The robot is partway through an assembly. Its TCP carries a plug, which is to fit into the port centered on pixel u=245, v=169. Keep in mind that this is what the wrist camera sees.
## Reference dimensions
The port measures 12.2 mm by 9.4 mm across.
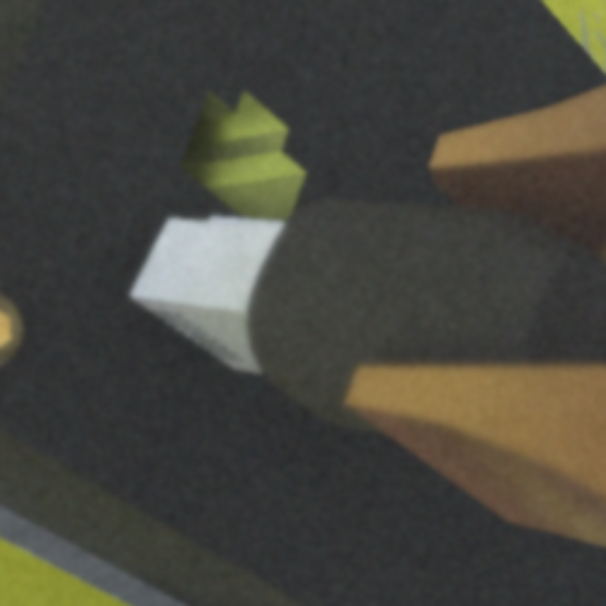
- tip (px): (200, 295)
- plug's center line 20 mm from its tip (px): (381, 319)
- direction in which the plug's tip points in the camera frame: [-0.72, -0.10, 0.68]
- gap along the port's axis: 1.6 mm
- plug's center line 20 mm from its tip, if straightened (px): (399, 275)
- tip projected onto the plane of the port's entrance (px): (185, 296)
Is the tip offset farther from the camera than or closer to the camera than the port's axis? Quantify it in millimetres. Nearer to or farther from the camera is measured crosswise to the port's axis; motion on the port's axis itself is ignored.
8.4 mm closer
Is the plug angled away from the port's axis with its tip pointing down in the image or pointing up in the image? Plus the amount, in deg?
8° up
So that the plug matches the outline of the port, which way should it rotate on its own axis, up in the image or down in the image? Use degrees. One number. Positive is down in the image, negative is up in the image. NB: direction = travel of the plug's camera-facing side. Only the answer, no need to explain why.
0
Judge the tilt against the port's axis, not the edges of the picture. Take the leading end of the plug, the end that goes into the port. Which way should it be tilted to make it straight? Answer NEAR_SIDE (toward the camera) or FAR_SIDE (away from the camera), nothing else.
NEAR_SIDE
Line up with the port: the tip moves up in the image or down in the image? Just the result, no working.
up
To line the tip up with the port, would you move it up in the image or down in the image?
up
